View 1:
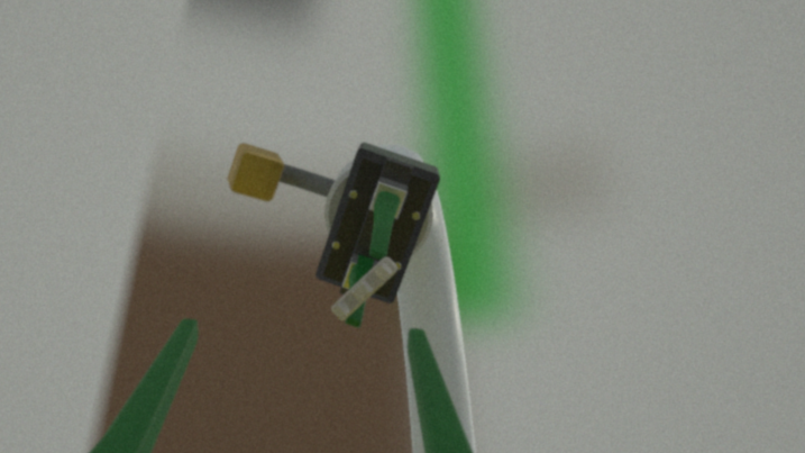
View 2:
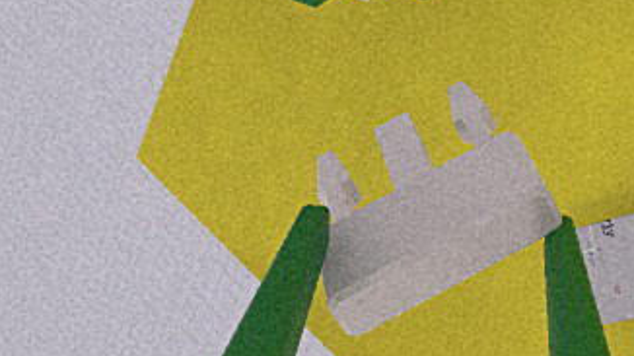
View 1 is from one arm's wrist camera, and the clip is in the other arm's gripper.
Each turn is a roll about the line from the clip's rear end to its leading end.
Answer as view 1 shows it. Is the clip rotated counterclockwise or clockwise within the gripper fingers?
Clockwise
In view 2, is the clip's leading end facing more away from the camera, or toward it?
Away
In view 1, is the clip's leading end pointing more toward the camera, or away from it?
Toward
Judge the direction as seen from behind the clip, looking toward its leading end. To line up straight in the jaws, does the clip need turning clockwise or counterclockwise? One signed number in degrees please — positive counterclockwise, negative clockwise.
-27
